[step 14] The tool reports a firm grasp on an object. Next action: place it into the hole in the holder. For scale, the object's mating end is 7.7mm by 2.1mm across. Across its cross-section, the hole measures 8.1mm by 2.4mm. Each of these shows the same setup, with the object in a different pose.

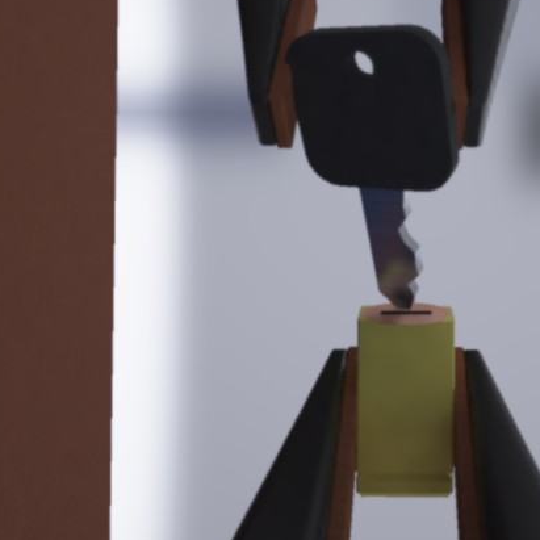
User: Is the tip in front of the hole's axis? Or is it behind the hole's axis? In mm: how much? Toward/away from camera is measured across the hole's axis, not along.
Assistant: 2.5 mm behind
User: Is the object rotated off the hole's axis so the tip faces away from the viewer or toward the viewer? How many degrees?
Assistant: 24° away
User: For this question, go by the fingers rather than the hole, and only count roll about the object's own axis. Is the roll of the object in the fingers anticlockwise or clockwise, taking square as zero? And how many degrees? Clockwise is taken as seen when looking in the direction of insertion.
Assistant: 22° clockwise
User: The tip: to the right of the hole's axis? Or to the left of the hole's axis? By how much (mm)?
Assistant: 0.1 mm left
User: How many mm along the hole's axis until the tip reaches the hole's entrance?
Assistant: 0.6 mm

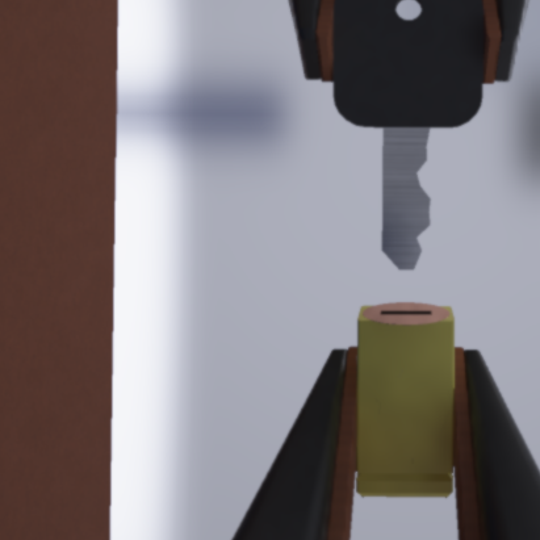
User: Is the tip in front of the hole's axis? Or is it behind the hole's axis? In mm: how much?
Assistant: 0.0 mm
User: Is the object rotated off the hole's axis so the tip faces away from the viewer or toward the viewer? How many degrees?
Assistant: 0°
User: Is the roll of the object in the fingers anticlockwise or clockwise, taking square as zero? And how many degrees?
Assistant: 0°
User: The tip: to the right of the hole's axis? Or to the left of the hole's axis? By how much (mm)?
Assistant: 0.0 mm
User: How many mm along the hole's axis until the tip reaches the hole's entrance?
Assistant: 7.0 mm

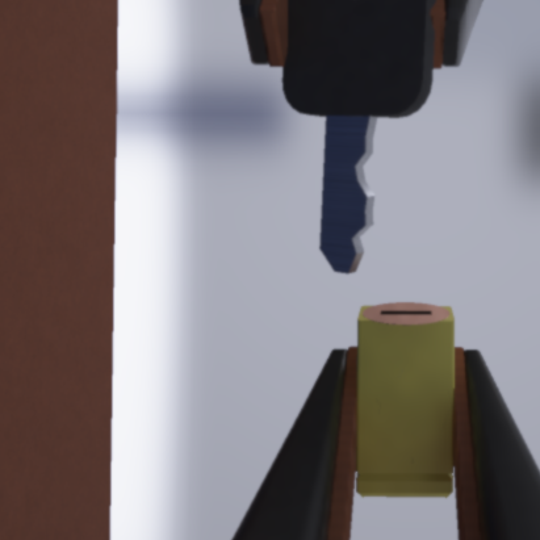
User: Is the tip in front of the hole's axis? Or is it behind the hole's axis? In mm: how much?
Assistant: 9.0 mm in front
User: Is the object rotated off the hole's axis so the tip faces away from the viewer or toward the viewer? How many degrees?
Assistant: 1° toward
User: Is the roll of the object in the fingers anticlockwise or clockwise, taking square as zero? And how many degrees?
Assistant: 27° clockwise
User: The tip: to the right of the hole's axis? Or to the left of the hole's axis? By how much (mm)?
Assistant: 9.2 mm left
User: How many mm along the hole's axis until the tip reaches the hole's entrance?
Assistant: 8.2 mm

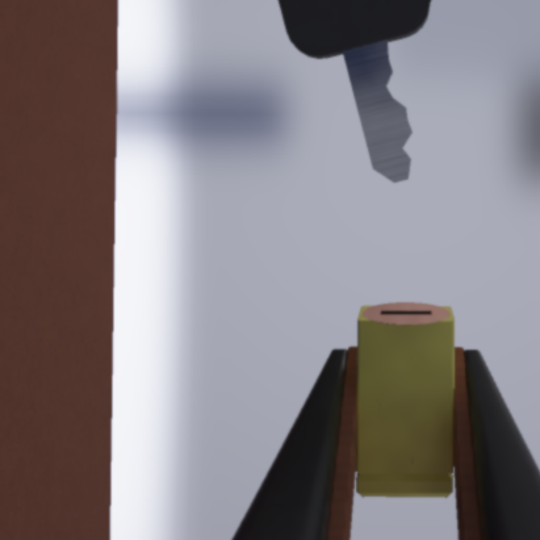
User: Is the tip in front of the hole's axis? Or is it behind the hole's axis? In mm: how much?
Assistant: 1.6 mm behind
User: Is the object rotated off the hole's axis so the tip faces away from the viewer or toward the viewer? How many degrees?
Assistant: 1° toward
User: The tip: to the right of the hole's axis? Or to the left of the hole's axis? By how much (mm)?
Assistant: 0.9 mm left
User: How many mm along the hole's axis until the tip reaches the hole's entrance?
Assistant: 20.7 mm

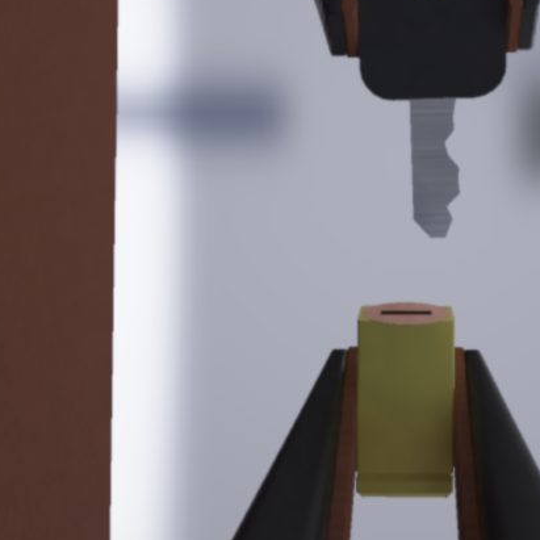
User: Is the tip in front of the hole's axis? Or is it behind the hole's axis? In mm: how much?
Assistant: 2.3 mm behind
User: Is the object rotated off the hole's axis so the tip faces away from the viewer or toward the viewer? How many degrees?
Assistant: 1° away
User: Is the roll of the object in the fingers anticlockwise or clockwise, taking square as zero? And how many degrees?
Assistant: 0°
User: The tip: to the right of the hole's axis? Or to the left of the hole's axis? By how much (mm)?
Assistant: 5.0 mm right
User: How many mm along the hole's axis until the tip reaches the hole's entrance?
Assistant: 11.7 mm

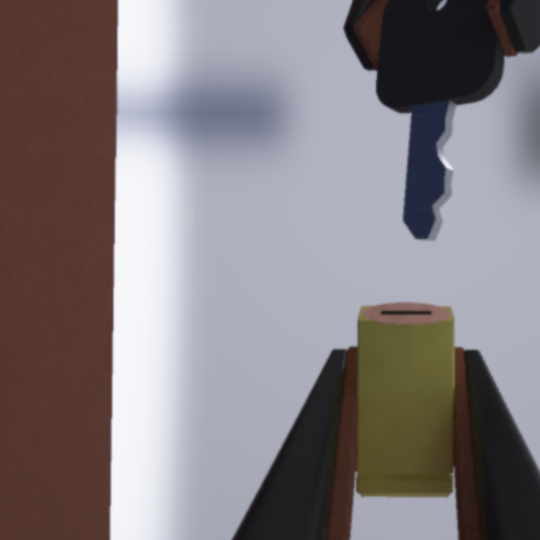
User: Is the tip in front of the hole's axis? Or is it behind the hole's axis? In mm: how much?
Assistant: 2.0 mm in front
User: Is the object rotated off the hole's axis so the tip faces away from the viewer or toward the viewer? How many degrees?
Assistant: 17° toward
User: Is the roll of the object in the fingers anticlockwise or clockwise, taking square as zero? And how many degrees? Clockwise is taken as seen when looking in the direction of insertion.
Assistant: 1° clockwise
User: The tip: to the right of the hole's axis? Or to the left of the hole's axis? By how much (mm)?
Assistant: 2.9 mm right
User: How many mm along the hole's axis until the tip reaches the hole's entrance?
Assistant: 11.8 mm
